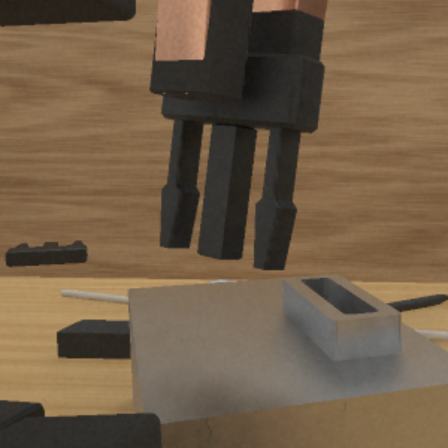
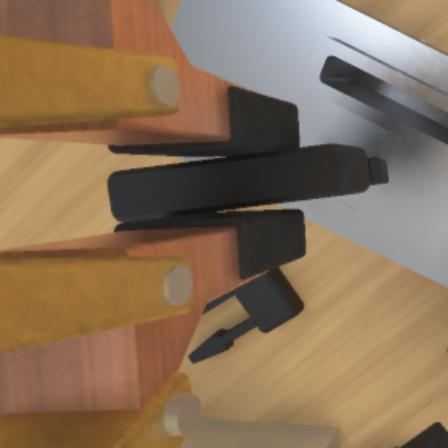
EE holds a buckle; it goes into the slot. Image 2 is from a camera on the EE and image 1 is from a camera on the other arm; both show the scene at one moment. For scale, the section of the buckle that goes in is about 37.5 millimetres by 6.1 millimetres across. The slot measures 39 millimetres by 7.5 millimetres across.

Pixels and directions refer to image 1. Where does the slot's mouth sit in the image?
(335, 294)
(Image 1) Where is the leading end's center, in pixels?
(219, 257)
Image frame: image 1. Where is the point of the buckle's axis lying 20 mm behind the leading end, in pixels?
(230, 166)
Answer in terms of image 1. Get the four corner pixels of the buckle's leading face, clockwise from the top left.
(158, 246), (180, 246), (285, 270), (264, 270)
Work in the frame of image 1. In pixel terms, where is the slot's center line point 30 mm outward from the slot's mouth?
(334, 160)
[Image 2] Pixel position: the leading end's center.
(320, 179)
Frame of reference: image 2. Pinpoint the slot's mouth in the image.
(392, 101)
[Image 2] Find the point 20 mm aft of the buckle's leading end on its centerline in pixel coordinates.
(285, 181)
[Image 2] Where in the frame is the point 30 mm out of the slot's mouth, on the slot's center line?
(351, 104)
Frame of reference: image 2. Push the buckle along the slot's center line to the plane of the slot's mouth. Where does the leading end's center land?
(333, 174)
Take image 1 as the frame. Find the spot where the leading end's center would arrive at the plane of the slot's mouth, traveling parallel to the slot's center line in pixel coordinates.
(220, 296)
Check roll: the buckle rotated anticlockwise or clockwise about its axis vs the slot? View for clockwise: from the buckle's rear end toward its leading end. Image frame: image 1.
Anticlockwise
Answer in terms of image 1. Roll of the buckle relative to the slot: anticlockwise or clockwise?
Anticlockwise
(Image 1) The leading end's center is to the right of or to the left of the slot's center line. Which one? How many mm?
25.0 mm left
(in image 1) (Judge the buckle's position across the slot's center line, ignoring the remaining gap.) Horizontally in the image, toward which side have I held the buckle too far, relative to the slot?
The left.
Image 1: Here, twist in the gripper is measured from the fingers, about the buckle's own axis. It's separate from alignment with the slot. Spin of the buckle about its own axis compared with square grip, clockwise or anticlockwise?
Anticlockwise
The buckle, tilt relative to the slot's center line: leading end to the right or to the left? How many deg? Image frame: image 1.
7.9° left
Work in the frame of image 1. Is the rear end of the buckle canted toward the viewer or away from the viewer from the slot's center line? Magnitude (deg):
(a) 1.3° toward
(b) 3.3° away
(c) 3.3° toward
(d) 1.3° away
b
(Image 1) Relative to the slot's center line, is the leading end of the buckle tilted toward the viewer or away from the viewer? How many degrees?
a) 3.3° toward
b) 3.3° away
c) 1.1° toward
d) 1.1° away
a
